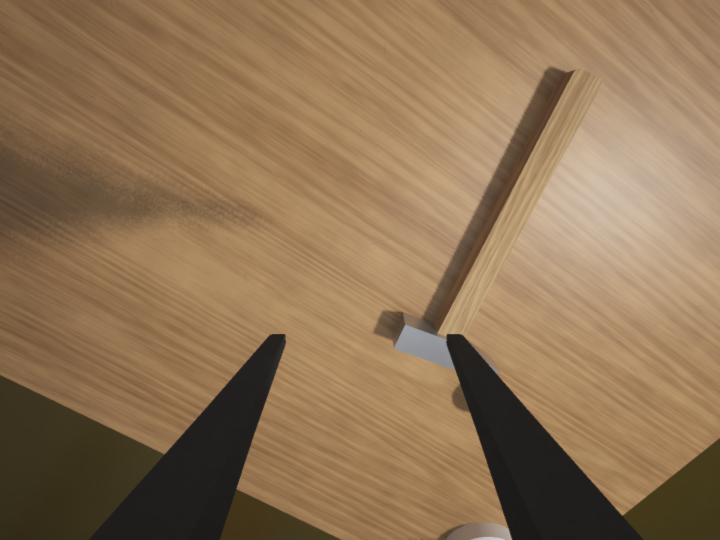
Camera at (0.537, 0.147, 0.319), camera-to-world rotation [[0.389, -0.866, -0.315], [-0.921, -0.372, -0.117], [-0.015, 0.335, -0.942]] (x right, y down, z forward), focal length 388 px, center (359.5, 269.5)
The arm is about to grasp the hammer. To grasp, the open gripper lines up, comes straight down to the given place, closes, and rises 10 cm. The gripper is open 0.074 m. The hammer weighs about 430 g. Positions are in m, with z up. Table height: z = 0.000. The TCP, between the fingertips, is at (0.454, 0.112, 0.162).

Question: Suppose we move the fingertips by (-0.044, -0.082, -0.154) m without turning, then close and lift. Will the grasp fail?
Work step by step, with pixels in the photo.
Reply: Open fingertips: (390, 324) and (472, 323)
Their height above the table: 0.008 m
Way in: clear.
The fingers overlap it by 0.017 m from their tips.
Width at the pads: 0.060 m
Once gripped, the pads press on it about 20° from head-on.
Weight: about 430 g
Center of mass: (446, 329), 0.015 m horizontally from the middle of where it's gripped
The pads can hold that.
Answer: No

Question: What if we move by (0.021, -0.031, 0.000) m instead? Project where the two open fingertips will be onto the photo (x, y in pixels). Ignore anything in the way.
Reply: (365, 324) and (529, 323)

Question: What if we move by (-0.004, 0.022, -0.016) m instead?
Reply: (246, 312) and (395, 312)
